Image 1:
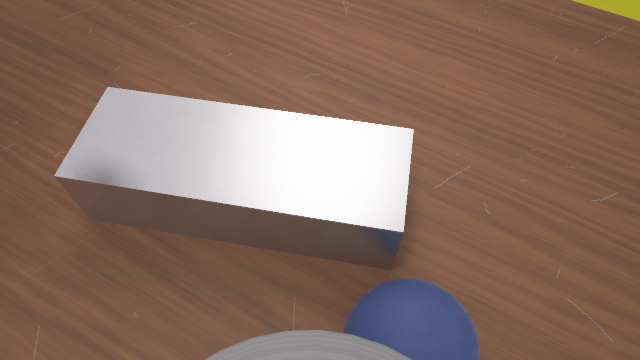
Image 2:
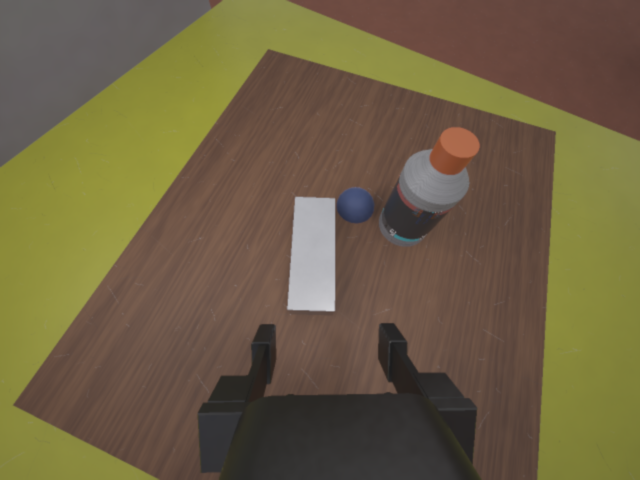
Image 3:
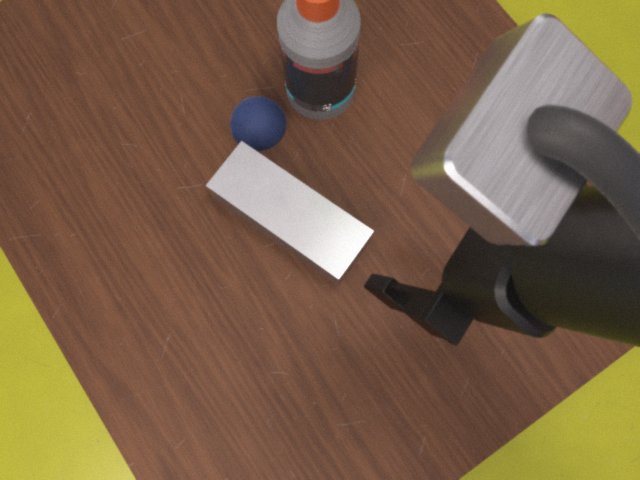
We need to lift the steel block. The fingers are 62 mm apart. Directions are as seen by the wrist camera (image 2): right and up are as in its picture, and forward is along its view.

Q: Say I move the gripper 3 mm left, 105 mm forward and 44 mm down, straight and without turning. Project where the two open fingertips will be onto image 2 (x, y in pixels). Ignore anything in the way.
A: [289, 347] and [352, 347]

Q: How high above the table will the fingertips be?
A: -6 mm

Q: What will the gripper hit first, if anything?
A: The table
